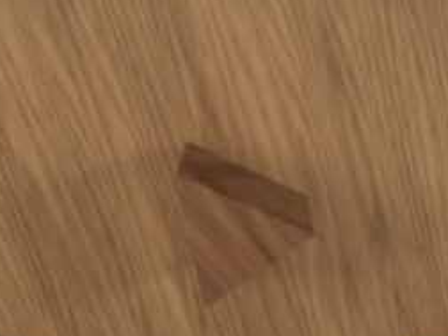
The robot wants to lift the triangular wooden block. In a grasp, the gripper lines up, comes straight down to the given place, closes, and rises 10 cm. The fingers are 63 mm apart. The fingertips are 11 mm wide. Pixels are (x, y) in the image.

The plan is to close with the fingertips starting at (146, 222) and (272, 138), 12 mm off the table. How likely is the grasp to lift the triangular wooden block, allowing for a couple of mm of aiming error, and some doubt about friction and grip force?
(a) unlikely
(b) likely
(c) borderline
c
